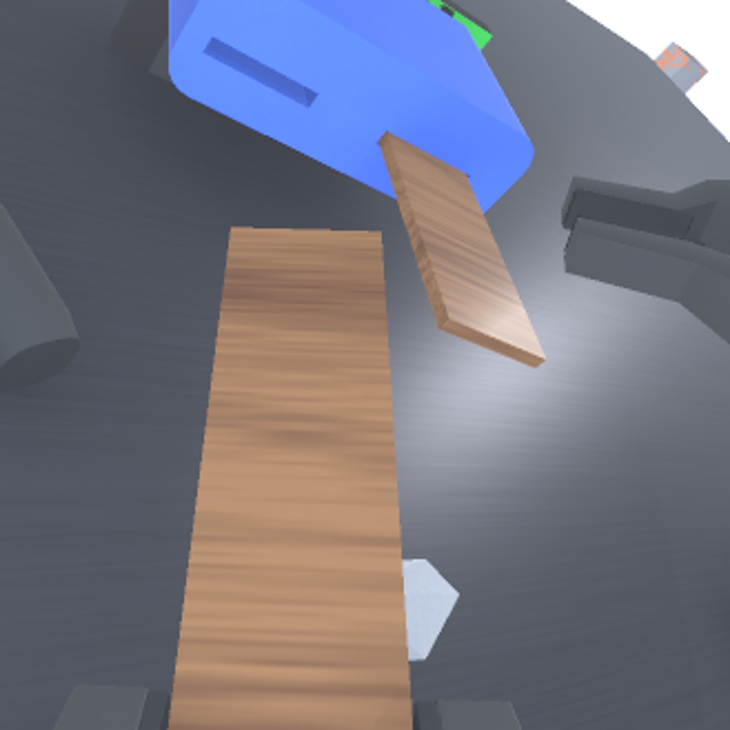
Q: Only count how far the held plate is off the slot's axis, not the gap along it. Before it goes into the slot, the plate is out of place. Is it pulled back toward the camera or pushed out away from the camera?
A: Pushed out
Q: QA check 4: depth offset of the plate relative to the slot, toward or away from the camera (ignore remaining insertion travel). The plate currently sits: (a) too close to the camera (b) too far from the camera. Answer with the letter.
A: b
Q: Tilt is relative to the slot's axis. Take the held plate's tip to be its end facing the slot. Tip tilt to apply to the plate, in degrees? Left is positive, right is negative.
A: +8°
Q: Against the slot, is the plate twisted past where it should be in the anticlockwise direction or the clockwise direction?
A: anticlockwise
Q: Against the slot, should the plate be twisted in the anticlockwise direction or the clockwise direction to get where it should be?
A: clockwise
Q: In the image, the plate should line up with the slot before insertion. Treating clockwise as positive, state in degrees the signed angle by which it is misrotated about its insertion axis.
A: -33°
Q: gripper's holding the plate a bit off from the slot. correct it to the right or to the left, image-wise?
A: to the left
